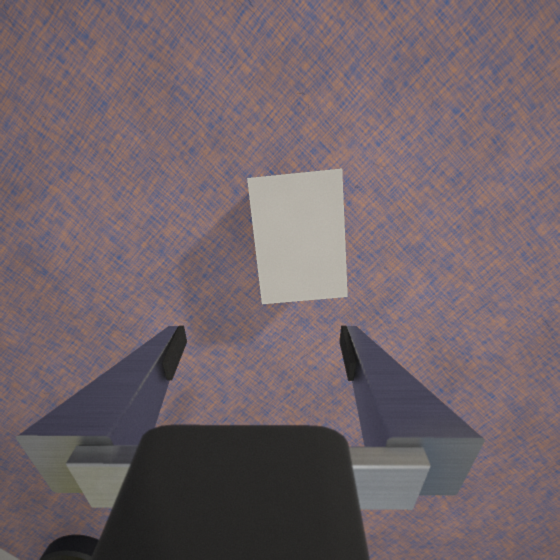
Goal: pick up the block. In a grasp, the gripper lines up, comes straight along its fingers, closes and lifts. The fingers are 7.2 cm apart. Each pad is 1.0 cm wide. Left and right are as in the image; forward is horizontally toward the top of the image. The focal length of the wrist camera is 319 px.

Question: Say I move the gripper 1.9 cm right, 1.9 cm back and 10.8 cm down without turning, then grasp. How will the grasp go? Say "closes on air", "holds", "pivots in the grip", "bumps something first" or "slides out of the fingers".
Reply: closes on air
